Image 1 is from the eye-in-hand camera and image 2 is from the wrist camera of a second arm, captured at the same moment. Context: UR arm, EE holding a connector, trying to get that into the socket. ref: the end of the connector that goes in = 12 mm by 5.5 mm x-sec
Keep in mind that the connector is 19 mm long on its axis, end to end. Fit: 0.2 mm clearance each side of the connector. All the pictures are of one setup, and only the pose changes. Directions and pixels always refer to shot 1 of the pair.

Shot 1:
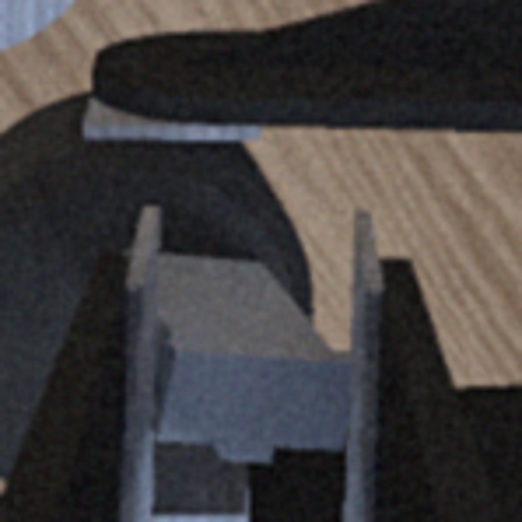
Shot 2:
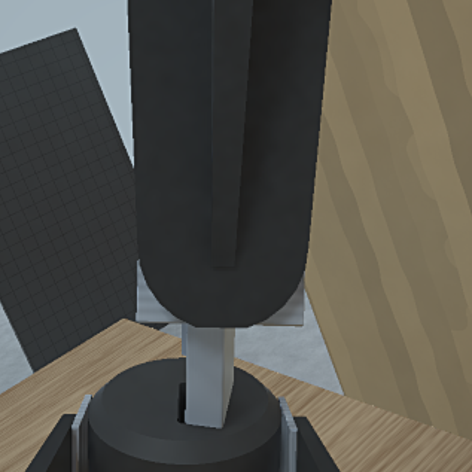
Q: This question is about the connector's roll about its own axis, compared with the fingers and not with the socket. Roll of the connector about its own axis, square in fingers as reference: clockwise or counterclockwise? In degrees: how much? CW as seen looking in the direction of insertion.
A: 11 degrees clockwise
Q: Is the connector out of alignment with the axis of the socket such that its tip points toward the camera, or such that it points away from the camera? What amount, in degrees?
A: 3 degrees toward
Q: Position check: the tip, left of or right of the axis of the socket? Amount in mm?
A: 2 mm right
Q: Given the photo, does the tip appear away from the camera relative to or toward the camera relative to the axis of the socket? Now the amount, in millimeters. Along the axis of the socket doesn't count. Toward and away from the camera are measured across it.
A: 1 mm toward
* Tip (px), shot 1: [187, 289]

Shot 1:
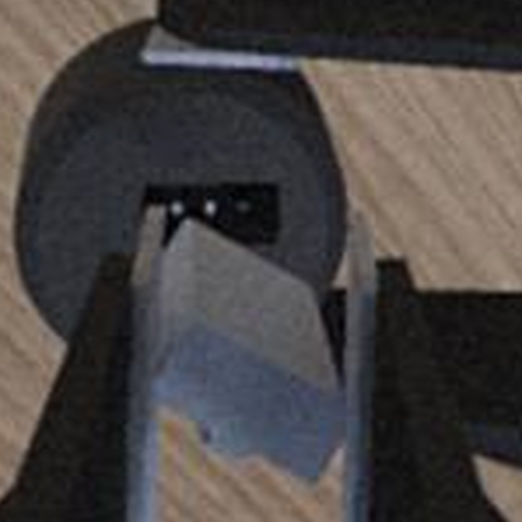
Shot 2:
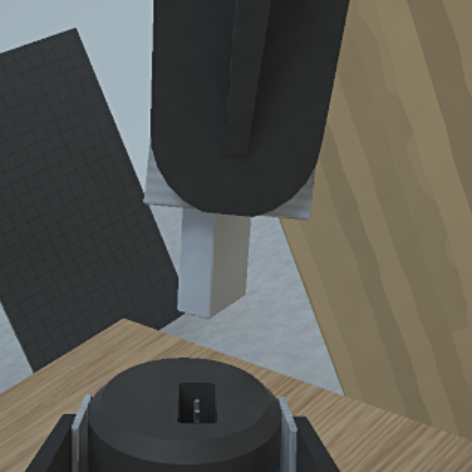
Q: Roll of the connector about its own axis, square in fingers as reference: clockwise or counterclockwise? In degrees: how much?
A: 31 degrees clockwise
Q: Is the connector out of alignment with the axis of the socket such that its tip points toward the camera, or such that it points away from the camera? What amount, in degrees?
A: 2 degrees away
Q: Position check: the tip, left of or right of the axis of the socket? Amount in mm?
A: 1 mm right
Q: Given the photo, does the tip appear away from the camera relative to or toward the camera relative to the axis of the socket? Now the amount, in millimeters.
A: 2 mm toward
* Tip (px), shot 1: [232, 280]

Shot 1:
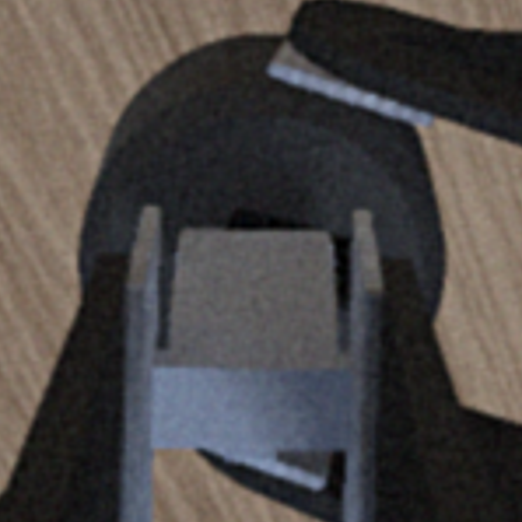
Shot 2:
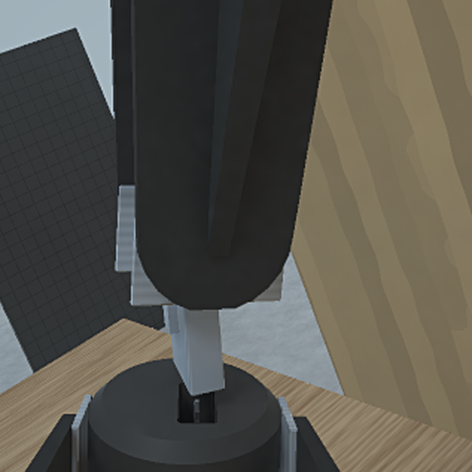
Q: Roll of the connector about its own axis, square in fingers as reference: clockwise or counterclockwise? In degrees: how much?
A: 0 degrees
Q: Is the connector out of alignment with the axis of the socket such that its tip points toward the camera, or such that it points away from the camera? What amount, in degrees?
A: 6 degrees toward
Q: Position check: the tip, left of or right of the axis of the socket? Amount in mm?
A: 3 mm left
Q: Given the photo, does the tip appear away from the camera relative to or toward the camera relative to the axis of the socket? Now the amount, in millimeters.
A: 1 mm toward
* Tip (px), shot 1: [254, 260]
